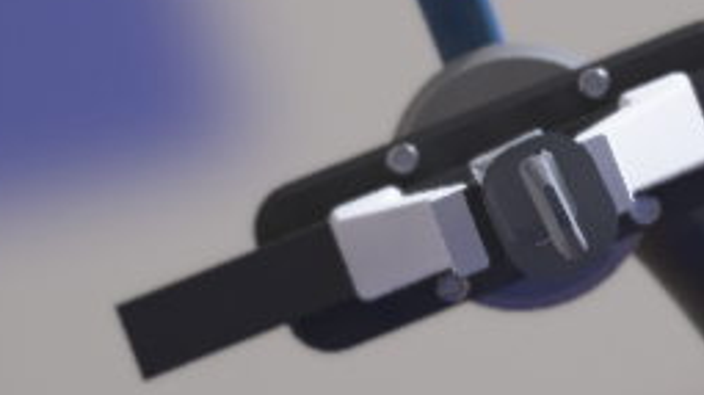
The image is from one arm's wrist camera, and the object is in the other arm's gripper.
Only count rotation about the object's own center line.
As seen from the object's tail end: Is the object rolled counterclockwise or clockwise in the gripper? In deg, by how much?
Clockwise, 4 degrees
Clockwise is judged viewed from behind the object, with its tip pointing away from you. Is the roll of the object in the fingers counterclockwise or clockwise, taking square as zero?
Clockwise
